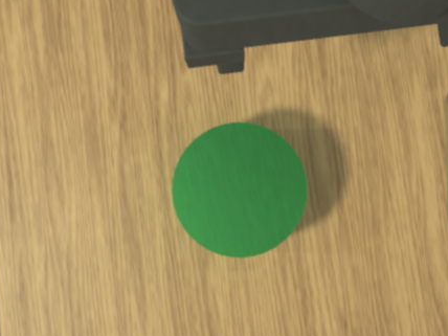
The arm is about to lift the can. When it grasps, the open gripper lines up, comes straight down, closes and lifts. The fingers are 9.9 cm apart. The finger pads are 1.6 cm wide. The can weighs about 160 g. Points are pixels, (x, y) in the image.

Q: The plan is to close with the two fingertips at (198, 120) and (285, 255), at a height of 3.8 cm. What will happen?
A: The fingers miss it, and close on air.
